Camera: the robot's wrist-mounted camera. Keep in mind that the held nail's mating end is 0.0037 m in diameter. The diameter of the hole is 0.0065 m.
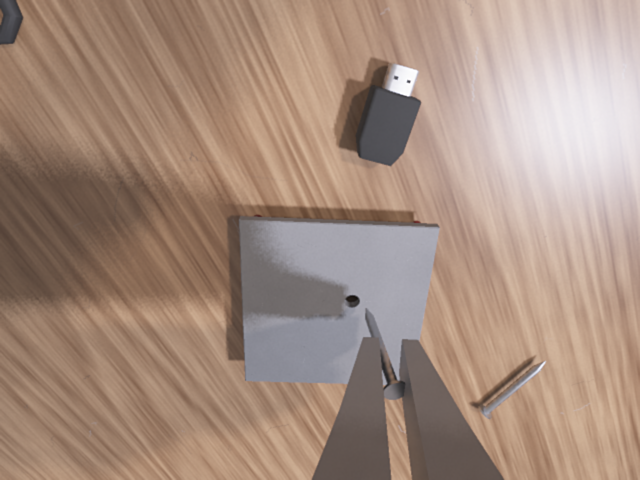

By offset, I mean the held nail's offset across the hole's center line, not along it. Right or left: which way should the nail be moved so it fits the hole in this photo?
left
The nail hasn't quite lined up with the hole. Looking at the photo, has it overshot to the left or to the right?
It has overshot to the right.
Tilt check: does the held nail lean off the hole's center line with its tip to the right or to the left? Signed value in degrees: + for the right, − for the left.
-6
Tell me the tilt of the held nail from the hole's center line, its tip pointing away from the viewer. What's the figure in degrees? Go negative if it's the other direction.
-8
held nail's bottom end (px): (366, 308)
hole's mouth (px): (352, 301)
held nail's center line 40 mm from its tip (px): (394, 389)
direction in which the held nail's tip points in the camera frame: [-0.14, -0.52, 0.85]
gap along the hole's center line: 6.4 mm
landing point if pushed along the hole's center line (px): (364, 299)
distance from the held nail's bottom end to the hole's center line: 5.2 mm
